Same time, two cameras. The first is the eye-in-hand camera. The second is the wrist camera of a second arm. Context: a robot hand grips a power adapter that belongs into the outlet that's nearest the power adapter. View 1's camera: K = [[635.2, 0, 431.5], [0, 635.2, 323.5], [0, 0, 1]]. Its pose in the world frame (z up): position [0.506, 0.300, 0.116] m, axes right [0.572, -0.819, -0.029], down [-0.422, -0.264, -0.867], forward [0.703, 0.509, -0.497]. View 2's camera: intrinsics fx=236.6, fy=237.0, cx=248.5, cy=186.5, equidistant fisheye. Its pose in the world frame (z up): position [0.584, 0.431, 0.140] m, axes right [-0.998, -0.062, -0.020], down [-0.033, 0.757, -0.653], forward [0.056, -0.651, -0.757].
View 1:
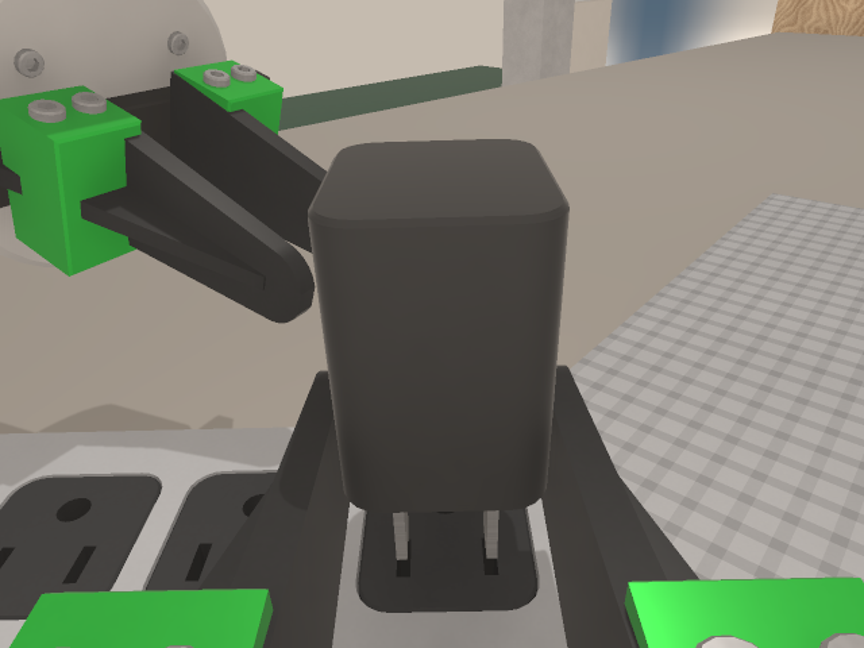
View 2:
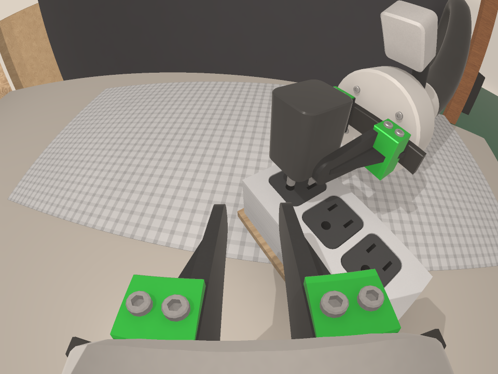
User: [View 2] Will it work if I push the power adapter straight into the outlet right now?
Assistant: Yes. It's lined up and straight, so push it straight in.
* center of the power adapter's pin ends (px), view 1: (445, 516)
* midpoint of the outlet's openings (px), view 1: (446, 529)
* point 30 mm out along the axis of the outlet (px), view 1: (442, 368)
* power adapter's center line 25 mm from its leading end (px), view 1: (442, 381)
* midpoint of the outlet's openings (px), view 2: (298, 182)
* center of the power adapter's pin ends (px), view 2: (298, 179)
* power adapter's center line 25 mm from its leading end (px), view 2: (305, 145)
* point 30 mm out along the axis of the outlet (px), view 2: (305, 141)
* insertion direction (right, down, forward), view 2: [0.02, 0.65, 0.76]
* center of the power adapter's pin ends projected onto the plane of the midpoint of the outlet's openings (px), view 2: (298, 182)
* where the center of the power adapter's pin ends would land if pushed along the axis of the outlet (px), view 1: (446, 529)
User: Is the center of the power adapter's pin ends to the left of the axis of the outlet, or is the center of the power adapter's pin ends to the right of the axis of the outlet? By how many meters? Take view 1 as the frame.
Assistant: 0.0000 m
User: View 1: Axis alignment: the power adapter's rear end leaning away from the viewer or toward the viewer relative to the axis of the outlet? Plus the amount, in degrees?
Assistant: 0 degrees
